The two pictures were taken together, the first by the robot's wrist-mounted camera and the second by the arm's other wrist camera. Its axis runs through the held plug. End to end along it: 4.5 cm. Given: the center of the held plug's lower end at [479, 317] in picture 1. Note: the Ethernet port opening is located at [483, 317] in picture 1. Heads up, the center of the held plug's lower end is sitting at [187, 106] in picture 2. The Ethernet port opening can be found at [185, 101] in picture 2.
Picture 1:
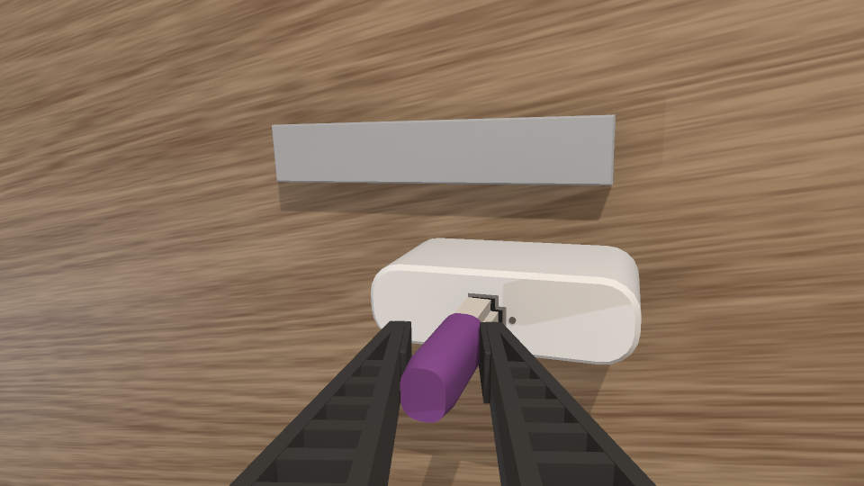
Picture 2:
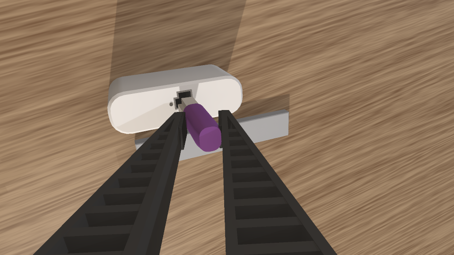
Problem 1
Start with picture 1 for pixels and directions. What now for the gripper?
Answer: Shift the held plug 1.6 mm down in the image. Then guide it straight in.
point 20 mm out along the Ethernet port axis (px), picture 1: [464, 344]
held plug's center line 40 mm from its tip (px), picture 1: [431, 383]
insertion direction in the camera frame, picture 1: [0.33, -0.21, 0.92]
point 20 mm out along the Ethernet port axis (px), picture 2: [193, 113]
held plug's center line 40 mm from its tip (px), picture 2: [207, 134]
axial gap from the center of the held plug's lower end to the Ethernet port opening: 4.7 mm
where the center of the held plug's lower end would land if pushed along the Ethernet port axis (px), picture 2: [186, 104]
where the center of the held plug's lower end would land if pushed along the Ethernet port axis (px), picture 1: [483, 312]
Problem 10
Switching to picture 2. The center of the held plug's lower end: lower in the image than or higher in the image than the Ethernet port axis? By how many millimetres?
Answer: lower, 1.6 mm
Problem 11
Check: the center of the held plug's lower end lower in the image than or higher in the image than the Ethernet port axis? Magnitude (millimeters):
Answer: lower, 1.6 mm
